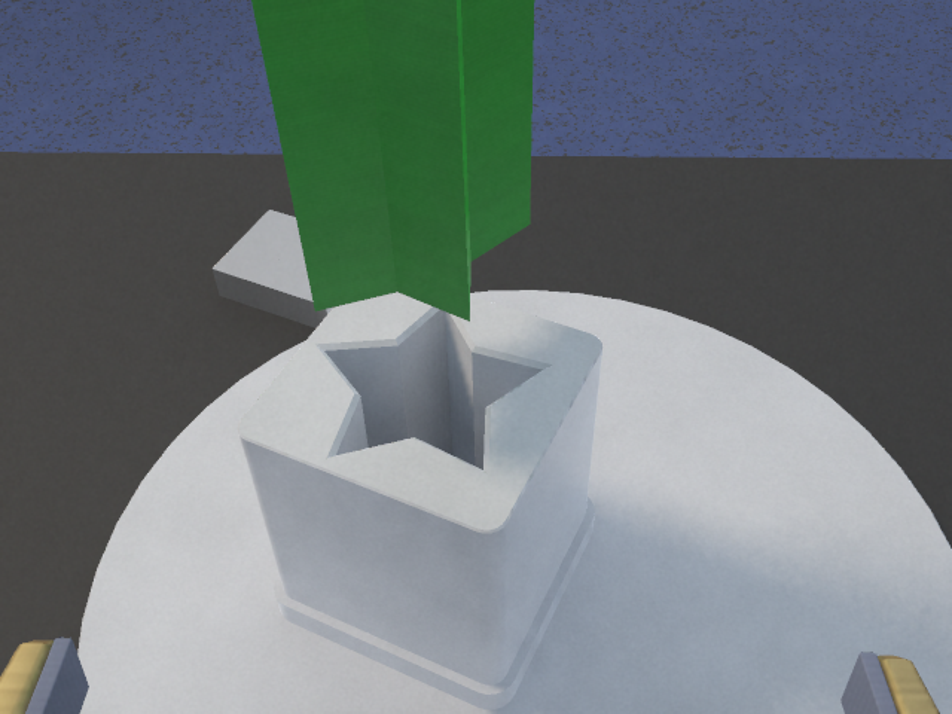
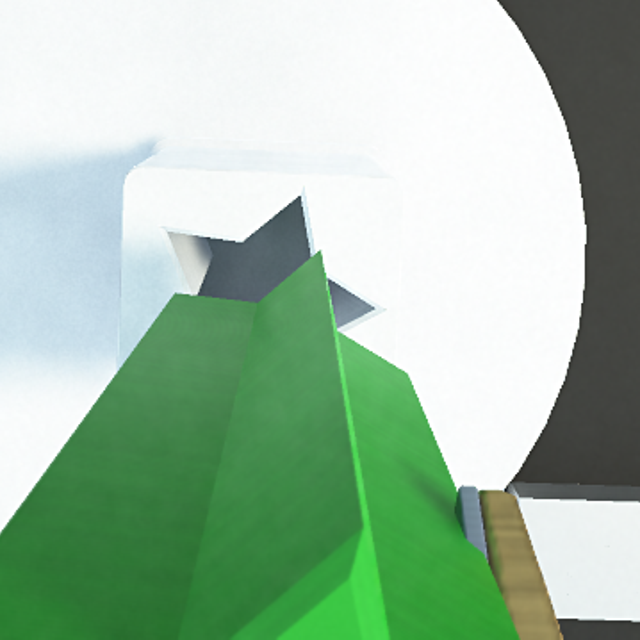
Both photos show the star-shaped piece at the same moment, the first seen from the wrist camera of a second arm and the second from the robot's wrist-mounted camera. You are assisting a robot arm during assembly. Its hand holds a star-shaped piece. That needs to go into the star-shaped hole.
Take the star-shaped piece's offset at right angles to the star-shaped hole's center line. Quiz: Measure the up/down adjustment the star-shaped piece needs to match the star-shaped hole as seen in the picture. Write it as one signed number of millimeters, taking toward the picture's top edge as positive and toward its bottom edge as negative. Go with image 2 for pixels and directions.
+5 mm
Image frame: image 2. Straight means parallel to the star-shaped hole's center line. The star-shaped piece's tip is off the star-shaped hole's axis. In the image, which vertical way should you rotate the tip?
Up
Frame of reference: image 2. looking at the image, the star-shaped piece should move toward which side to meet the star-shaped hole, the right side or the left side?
the left side
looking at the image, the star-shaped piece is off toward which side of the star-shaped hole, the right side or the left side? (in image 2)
the right side
